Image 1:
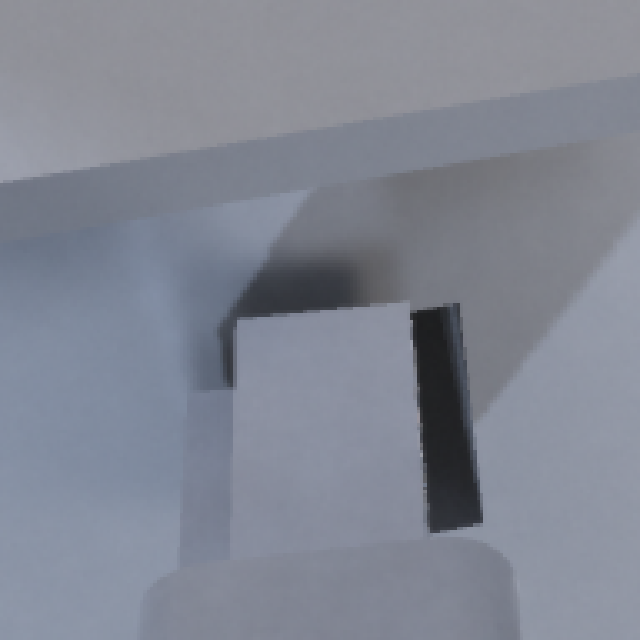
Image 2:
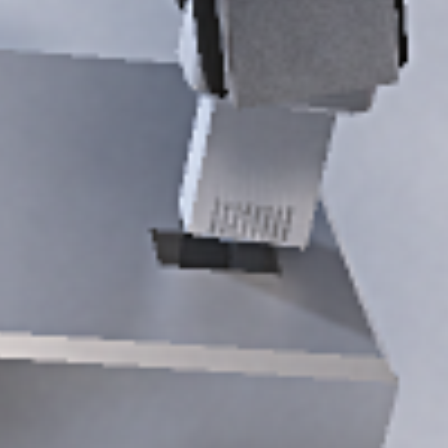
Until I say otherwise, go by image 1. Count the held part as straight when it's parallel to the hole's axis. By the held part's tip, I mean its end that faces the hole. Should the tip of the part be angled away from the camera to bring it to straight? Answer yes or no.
no
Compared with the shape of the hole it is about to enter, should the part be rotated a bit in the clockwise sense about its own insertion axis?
No
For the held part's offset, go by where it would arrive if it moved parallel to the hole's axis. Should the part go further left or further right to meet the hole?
right
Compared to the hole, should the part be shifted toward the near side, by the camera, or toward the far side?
Toward the far side, 2.6 mm.
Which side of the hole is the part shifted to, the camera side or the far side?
The camera side, 2.6 mm.
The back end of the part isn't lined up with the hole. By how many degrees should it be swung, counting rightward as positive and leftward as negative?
+5°
